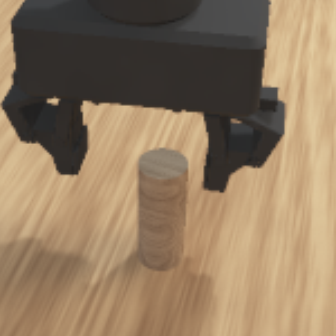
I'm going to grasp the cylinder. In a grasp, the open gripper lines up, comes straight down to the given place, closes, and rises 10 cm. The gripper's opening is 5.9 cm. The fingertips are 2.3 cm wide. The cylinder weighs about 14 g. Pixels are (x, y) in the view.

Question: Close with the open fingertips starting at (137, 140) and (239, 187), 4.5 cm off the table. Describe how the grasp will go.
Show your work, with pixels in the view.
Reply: Way in: clear.
The fingers overlap it by 1.1 cm from their tips.
They only catch its edge, so the first finger pushes it aside.
Answer: A finger catches its edge, and pushes it aside.
